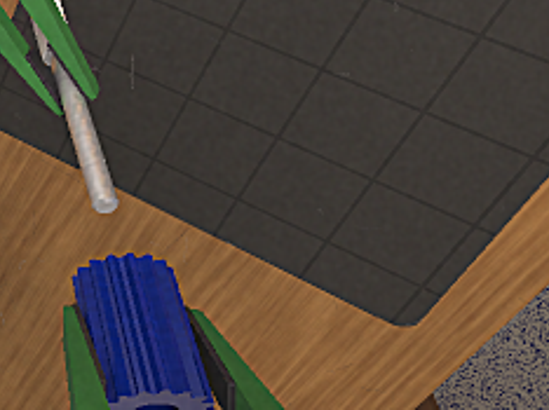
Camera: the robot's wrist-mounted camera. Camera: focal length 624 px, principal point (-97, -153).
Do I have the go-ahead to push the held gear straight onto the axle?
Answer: No. Swing the held gear's rear end 3° right, pivoting on its leading end. Move the held gear 1 mm right and 8 mm to the far side. Then push it straight on.

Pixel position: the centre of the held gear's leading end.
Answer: (122, 277)

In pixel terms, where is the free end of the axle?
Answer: (106, 207)

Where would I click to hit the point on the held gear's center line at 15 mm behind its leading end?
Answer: (144, 367)

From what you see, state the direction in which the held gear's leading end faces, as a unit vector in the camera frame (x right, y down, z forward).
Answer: [0.02, -0.54, 0.84]

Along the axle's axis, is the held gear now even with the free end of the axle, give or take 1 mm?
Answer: No

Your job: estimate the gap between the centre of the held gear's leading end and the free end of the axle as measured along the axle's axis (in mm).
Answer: 17

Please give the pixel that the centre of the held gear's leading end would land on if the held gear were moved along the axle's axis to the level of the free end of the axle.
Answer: (96, 192)

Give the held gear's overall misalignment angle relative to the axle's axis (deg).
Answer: 3
